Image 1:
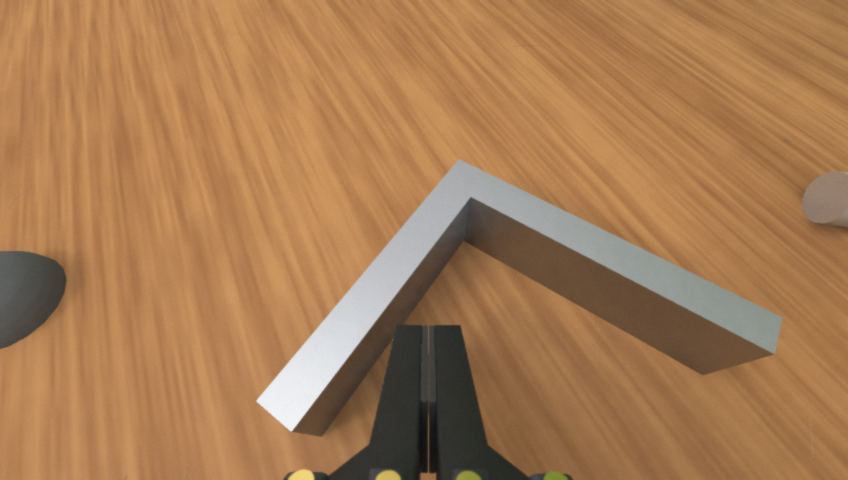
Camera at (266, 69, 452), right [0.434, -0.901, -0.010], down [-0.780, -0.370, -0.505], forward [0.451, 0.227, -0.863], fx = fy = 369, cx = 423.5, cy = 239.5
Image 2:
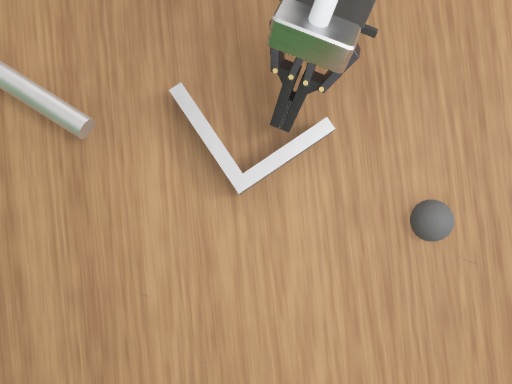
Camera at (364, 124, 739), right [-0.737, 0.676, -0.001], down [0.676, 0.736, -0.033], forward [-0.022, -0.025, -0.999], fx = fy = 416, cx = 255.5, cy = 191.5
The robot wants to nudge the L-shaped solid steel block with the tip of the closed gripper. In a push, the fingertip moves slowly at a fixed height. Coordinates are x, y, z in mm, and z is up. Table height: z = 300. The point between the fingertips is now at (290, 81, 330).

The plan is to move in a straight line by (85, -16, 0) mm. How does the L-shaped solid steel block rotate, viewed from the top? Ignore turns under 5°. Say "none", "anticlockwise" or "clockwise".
none

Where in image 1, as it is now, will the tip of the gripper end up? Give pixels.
(551, 185)

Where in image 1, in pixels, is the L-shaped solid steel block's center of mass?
(492, 280)

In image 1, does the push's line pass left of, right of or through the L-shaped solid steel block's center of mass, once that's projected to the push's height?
Through it
